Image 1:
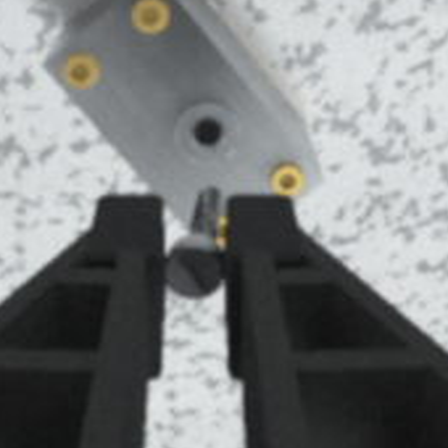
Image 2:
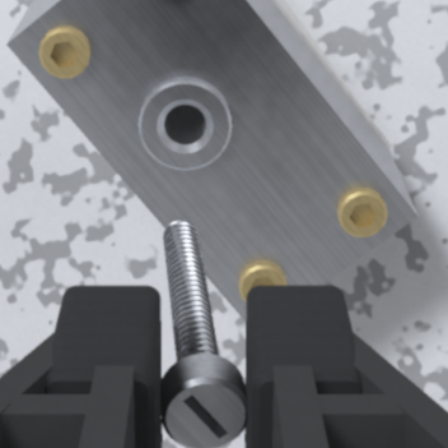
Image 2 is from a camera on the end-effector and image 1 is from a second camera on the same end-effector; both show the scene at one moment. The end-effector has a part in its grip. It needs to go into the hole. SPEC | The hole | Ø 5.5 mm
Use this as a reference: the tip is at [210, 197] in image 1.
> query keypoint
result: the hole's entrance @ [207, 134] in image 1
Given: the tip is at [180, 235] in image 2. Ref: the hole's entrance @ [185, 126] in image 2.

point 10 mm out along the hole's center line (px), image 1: [208, 153]
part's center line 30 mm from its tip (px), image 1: [195, 265]
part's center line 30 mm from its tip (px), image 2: [203, 398]
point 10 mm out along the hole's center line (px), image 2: [184, 149]
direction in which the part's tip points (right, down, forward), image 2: [-0.08, -0.44, 0.90]
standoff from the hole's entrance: 34 mm
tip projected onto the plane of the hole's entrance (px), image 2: [185, 140]
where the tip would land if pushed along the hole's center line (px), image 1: [207, 125]
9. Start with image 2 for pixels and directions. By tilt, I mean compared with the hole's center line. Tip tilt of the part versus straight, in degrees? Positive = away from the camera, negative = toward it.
-6.9°
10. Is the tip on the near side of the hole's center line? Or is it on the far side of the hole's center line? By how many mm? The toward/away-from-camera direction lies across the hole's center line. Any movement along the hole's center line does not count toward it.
far side, 2 mm
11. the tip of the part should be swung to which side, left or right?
right
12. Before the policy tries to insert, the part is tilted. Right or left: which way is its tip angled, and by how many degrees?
Left, 4.9 degrees
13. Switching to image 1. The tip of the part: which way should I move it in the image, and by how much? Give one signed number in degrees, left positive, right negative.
4.3°
